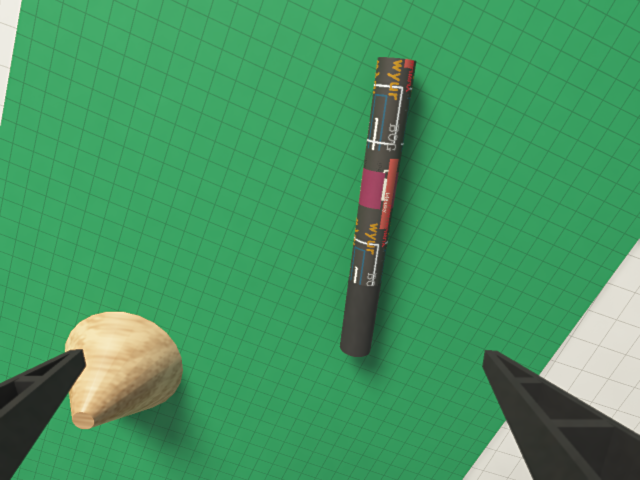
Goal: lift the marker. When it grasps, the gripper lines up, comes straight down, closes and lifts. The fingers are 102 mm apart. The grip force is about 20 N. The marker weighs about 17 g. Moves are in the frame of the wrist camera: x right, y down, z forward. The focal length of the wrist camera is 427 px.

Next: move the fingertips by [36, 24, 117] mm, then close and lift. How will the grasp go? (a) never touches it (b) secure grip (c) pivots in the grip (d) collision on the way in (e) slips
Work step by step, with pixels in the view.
Open fingertips: [273, 342] and [465, 342]
Their height above the table: 5 mm
Way in: clear.
The fingers overlap it by 11 mm from their tips.
Width at the pads: 15 mm
Once gripped, the pads press on it head-on.
Weight: about 17 g
Center of mass: [373, 221], 69 mm horizontally from the middle of where it's gripped
The pads can hold that.
Answer: b

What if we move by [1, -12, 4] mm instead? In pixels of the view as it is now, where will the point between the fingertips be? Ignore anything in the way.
[290, 307]

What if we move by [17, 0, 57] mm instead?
[340, 317]
